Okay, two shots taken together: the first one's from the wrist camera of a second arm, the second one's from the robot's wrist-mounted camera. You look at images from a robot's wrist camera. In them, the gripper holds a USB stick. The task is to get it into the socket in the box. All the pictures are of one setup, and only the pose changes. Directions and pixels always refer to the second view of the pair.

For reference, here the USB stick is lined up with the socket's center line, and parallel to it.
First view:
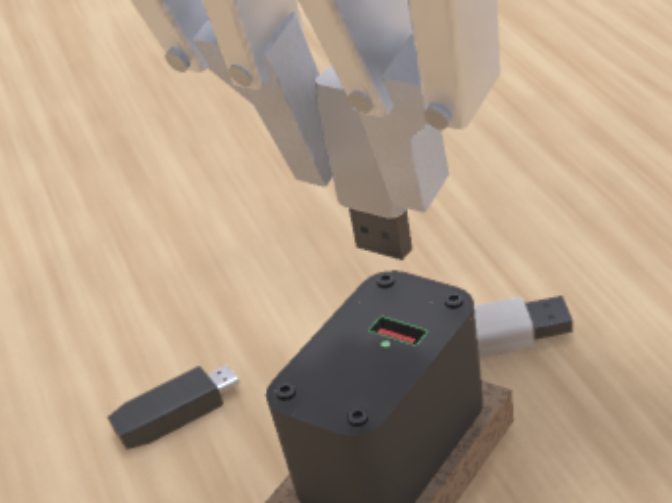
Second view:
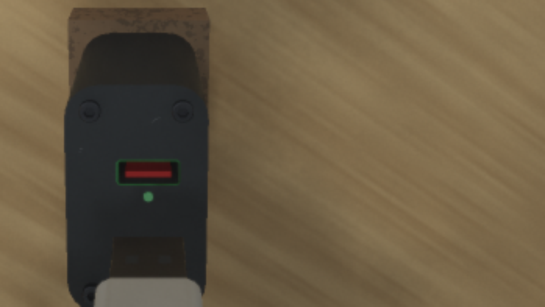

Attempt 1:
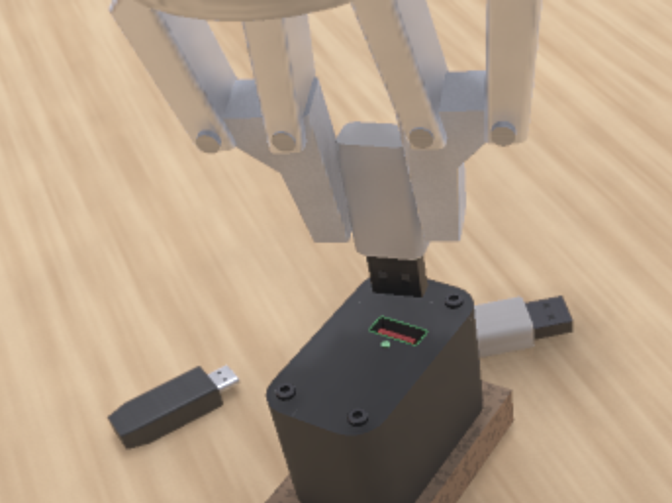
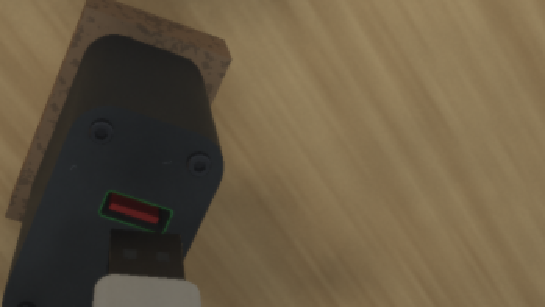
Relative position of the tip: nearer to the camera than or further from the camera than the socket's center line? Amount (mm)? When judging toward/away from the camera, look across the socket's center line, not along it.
nearer, 2.3 mm

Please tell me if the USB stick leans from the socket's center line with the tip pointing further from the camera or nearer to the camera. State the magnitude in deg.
0°

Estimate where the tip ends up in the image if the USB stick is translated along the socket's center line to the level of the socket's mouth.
x=143, y=201
